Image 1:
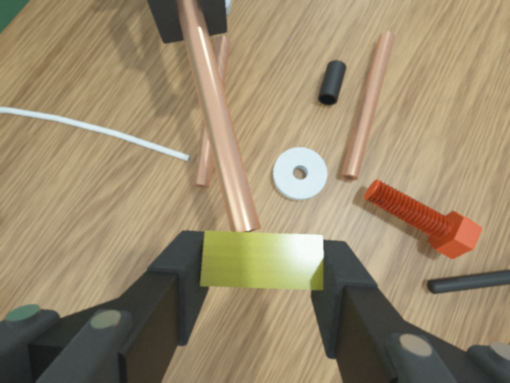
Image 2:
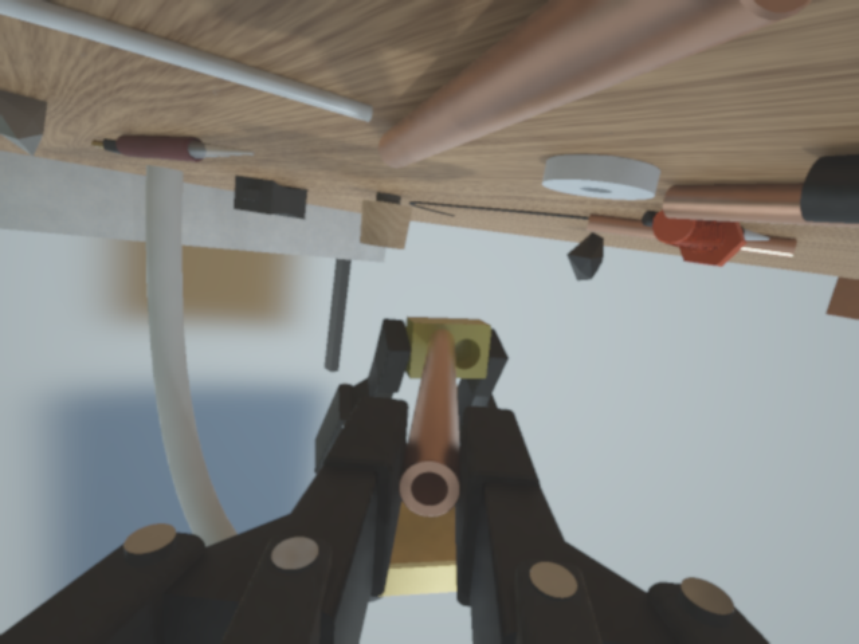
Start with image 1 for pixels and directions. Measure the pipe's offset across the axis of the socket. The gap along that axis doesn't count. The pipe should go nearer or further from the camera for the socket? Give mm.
Nearer, 5.3 mm.

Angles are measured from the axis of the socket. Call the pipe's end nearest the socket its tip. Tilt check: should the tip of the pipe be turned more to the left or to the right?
left

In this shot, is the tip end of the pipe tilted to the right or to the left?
It's tilted to the right.

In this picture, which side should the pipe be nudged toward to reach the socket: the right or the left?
It should be nudged toward the right.

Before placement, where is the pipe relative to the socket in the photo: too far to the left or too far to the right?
It's too far to the left.

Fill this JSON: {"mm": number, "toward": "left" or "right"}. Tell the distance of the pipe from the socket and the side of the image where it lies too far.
{"mm": 13.2, "toward": "left"}

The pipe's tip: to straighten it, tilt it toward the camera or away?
Toward, by 2°.
